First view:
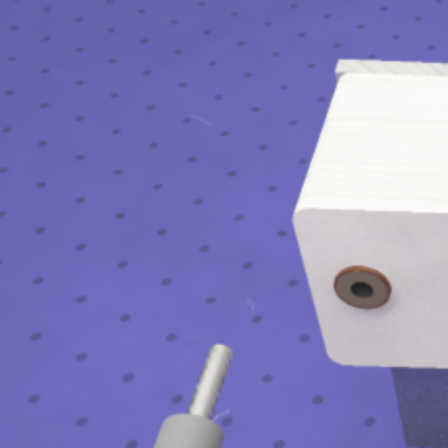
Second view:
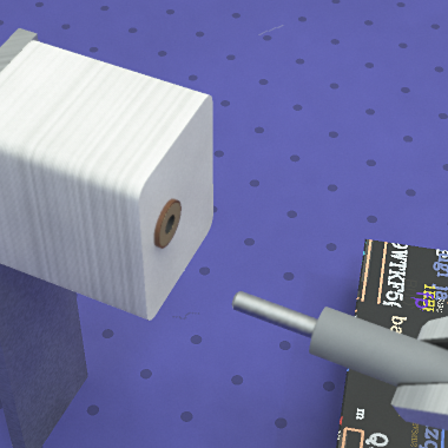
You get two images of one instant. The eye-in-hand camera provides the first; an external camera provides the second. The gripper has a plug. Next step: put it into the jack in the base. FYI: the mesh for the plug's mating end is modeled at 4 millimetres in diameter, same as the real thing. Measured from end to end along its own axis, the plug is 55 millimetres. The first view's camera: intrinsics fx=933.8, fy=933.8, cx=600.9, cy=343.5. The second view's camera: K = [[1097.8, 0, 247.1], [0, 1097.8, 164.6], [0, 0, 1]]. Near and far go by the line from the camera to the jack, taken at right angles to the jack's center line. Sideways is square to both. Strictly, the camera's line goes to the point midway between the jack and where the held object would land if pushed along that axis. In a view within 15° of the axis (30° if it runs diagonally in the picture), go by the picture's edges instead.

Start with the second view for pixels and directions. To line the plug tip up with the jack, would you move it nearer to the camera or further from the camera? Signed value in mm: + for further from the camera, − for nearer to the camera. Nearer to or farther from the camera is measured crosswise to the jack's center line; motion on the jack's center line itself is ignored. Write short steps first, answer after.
The second view: tip at (234, 299), jack at (169, 224)
The first view: tip at (222, 349), jack at (362, 289)
Let g be the gap along the axis, d the offset away from the second view's camera, and s the offset downward in the second view
s ≈ 10.2 mm
In the second view it looks 17.3 mm out along the axis: 0.95 g + 0.33 d - 0.01 s = 17.3
In the first view it looks -21.0 mm across the axis (right is positive): 0.81 d - 0.58 s = -21.0
Solving: g = 24.8 mm, d = -18.6 mm
So: +18.6

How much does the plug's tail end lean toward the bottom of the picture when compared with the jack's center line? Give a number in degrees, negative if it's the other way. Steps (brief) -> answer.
Tip at (234, 299)
30 mm back along its center line: (376, 351)
If it were straight, that would be at (376, 351)
The difference has a component of 0.1 px toward the bottom of the picture
At about 5.22 px/mm, that's 0.1 / 5.22 = 0.0 mm
Its tail end leans asin(0.0 / 30) = 0° that way
So: 0

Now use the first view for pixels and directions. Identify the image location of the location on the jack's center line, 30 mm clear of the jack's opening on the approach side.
(334, 405)

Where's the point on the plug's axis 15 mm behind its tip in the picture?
(198, 416)

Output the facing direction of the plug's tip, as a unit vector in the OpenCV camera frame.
[0.00, -0.75, 0.66]

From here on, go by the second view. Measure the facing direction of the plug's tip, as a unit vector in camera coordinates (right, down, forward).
[-0.91, -0.30, 0.27]

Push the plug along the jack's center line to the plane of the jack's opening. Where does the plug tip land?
(125, 259)

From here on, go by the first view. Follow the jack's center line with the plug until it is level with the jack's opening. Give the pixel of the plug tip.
(256, 255)

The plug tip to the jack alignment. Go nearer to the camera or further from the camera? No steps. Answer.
Further

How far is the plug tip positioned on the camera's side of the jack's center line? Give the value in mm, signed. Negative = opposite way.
+1.0
